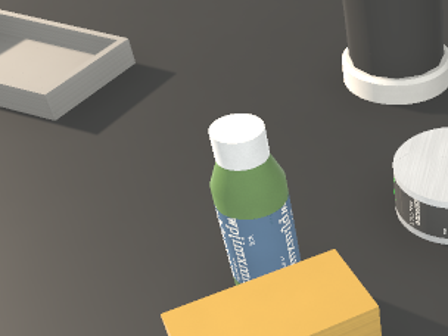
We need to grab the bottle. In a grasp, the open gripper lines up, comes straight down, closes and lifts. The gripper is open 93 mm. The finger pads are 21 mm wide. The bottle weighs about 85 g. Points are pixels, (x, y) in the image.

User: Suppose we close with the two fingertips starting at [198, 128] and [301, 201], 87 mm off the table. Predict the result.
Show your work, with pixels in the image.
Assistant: Way in: clear.
The fingers overlap it by 24 mm from their tips.
Width at the pads: 31 mm
Once gripped, the pads press on it about 25° from head-on.
Weight: about 85 g
Center of mass: [256, 220], 3 mm horizontally from the middle of where it's gripped
The pads can hold that.
Answer: It's held firmly, and lifts cleanly.
